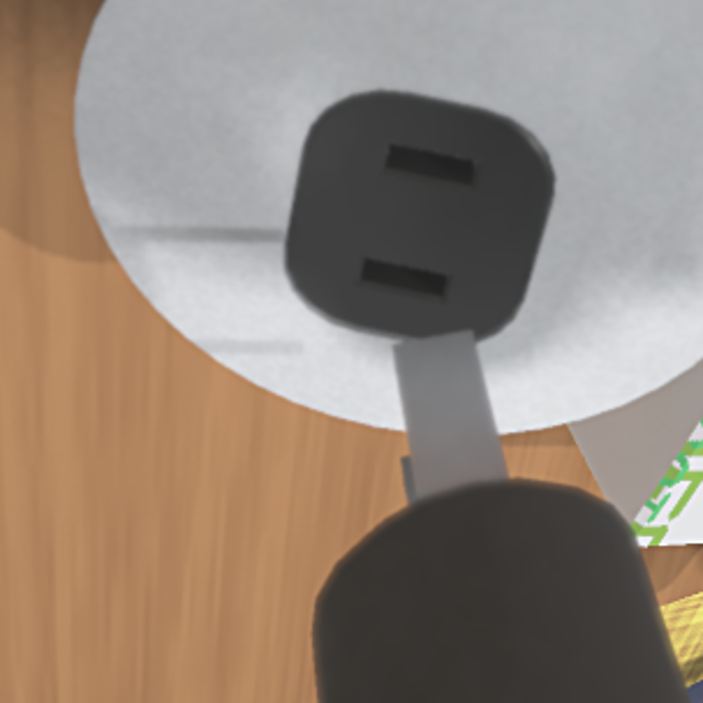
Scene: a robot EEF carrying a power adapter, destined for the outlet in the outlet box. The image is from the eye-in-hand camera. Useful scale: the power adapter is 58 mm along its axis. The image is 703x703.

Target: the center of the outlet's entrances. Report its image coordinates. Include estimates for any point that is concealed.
(416, 225)

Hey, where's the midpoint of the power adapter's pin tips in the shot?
(435, 398)

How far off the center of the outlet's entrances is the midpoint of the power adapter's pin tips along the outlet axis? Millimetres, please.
11.4 mm

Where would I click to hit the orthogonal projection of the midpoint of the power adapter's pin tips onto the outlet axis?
(397, 322)

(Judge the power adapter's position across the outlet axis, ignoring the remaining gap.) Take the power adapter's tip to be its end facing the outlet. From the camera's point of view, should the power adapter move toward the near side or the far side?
Toward the near side.

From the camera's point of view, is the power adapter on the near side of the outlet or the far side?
The far side.

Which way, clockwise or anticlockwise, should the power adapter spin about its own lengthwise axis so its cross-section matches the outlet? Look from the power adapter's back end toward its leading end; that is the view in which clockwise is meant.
clockwise

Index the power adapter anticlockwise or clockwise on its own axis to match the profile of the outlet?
clockwise

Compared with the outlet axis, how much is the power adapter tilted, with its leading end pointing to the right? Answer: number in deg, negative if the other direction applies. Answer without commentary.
-16.2

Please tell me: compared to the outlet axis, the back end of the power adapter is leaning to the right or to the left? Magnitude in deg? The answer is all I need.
16.2° right

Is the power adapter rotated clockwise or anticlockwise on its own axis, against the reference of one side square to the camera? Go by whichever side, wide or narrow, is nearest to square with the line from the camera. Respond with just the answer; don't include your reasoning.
clockwise

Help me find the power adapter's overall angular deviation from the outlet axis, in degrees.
16.2
